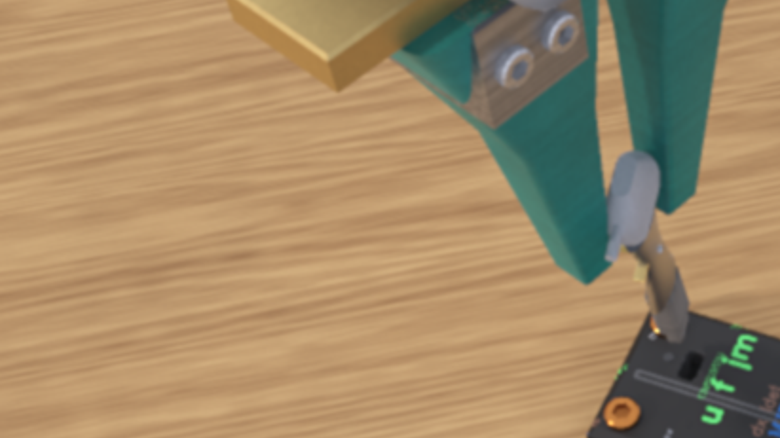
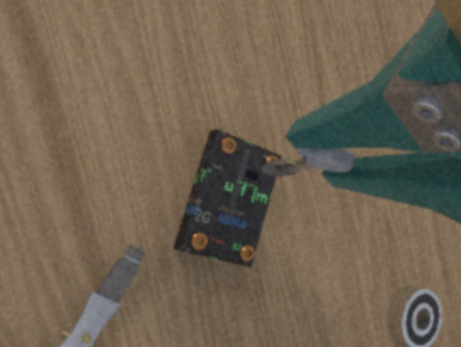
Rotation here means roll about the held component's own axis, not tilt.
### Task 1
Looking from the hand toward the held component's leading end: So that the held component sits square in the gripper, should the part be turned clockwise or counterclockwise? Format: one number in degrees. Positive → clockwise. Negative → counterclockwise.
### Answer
29
